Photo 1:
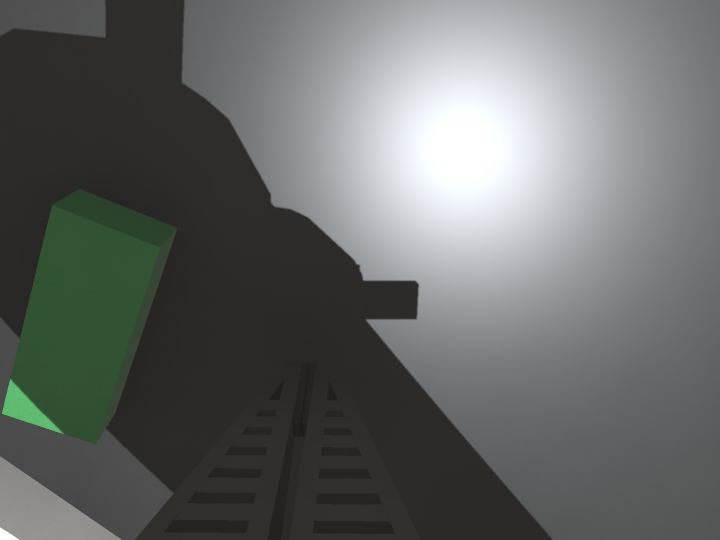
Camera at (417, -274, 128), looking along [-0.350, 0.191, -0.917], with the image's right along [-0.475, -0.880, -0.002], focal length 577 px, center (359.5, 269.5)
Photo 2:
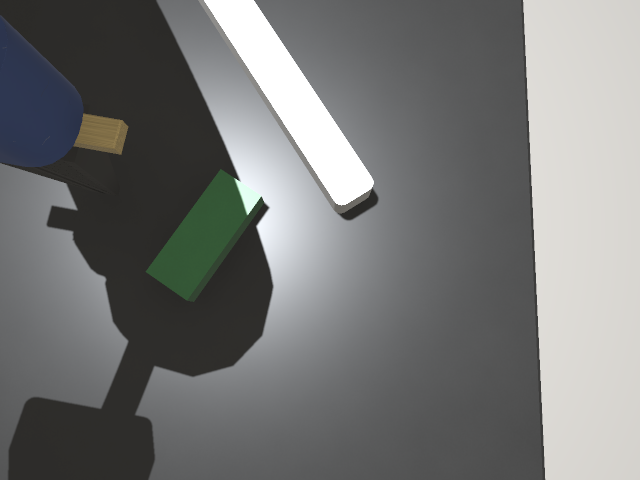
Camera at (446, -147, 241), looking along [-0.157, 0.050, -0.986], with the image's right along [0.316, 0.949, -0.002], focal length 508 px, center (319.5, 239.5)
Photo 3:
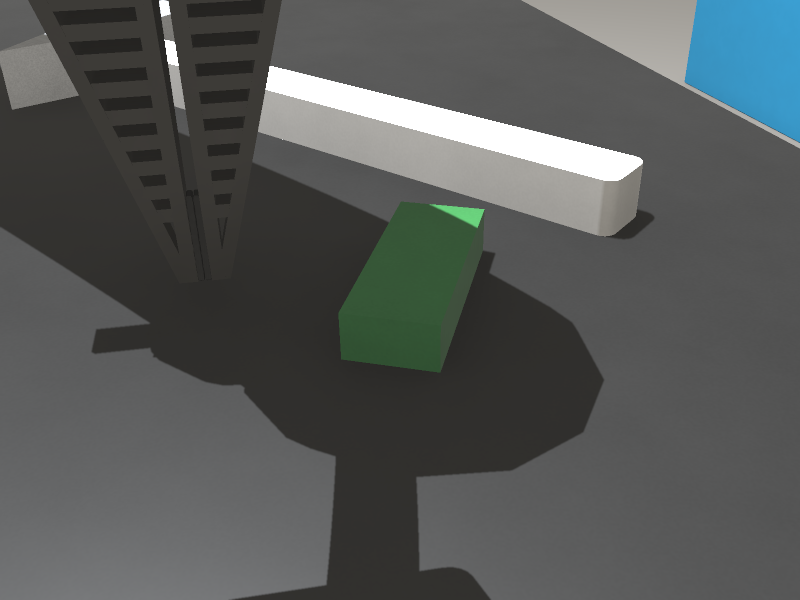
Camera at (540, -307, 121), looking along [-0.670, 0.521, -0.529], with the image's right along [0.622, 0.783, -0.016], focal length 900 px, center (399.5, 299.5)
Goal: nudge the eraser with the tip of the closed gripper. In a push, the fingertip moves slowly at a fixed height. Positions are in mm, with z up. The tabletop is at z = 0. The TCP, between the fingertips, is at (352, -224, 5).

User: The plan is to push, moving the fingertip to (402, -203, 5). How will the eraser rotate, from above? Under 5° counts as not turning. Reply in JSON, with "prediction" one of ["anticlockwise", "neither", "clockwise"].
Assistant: {"prediction": "anticlockwise"}
